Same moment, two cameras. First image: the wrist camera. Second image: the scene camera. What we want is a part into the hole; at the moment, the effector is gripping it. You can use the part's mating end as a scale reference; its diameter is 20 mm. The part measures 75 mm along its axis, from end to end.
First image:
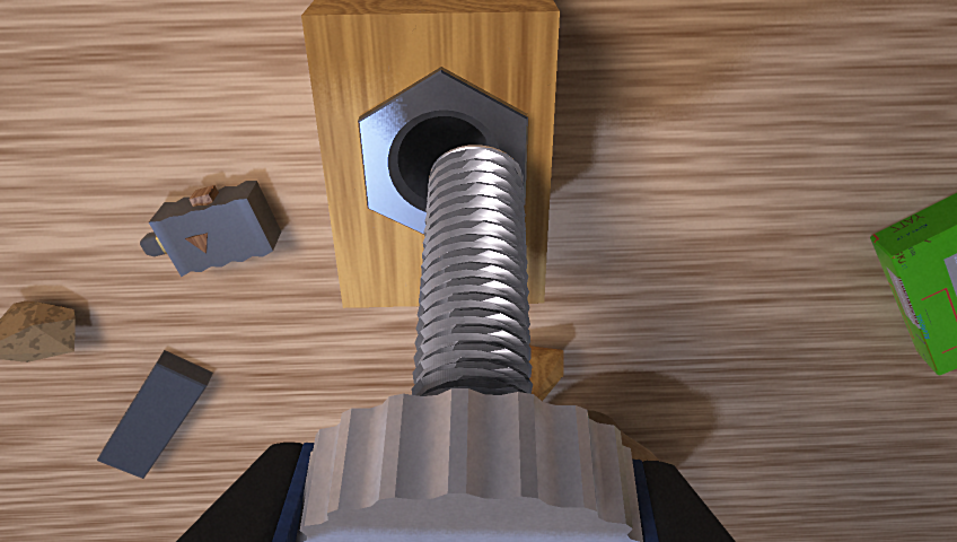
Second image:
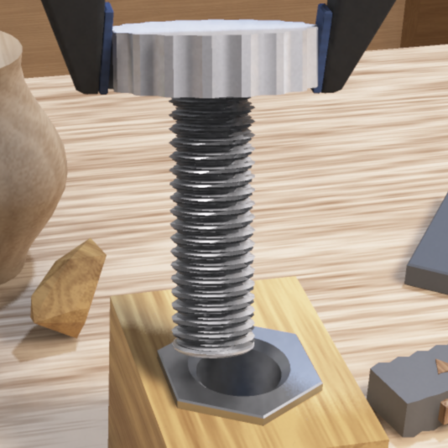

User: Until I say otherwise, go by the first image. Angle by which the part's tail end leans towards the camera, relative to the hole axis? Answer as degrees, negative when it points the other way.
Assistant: -19
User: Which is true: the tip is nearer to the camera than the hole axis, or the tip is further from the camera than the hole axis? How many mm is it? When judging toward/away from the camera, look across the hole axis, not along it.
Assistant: Further, 0.4 mm
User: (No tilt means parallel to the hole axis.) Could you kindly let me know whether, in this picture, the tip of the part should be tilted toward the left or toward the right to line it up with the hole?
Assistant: The tip should be tilted toward the left.
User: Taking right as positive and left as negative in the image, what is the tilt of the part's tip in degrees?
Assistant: 2°
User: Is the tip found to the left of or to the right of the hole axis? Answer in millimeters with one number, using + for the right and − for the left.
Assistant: 6.5
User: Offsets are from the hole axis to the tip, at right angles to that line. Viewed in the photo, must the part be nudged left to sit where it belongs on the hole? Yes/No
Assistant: Yes
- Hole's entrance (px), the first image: (444, 165)
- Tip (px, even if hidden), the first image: (475, 178)
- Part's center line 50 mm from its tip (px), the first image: (472, 395)
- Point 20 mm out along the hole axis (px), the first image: (443, 208)
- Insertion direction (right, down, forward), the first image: [-0.03, -0.54, 0.84]
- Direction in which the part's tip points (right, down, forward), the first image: [0.01, -0.79, 0.61]
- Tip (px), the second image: (213, 347)
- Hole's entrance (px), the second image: (239, 365)
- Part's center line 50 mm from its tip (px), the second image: (211, 136)
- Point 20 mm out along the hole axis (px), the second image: (243, 295)
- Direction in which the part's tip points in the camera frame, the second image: [0.02, 0.98, 0.20]
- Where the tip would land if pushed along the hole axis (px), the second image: (212, 367)
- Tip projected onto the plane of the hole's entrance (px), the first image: (475, 166)
